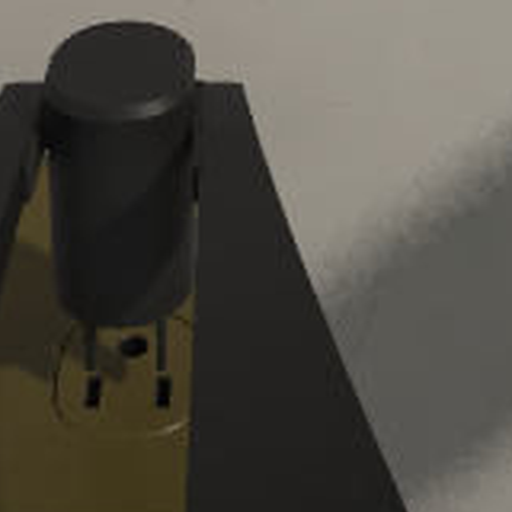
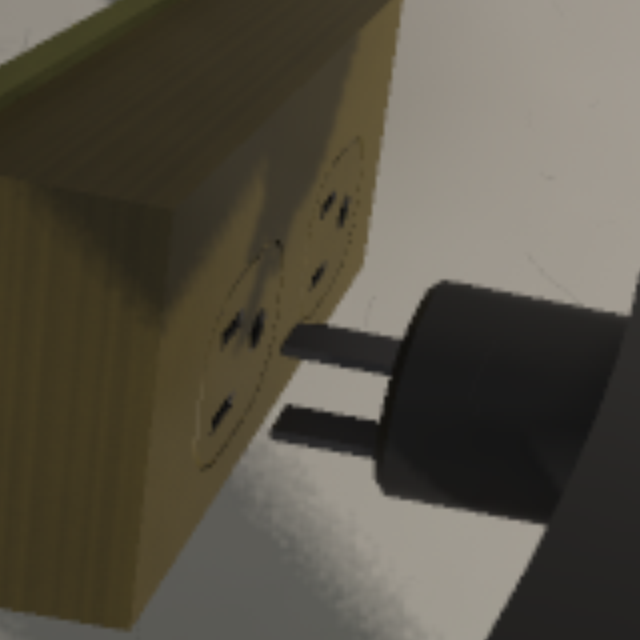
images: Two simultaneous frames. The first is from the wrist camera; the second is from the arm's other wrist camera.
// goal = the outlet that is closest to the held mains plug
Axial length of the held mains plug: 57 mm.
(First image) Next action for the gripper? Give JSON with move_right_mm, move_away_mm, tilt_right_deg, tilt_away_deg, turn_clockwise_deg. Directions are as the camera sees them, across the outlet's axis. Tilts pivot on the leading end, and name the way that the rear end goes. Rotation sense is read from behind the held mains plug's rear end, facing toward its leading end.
{"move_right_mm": 0.1, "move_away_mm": -0.1, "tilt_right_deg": 0, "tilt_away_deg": 0, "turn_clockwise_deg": 0}
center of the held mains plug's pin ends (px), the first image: (129, 338)
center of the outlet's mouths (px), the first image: (130, 369)
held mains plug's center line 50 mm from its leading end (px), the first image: (121, 99)
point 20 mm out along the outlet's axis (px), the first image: (127, 280)
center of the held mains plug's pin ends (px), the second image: (294, 360)
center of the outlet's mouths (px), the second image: (241, 350)
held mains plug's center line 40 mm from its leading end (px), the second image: (584, 415)
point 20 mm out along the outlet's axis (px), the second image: (388, 378)
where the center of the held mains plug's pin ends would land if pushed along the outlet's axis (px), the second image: (242, 350)
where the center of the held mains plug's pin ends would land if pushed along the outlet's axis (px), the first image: (130, 369)
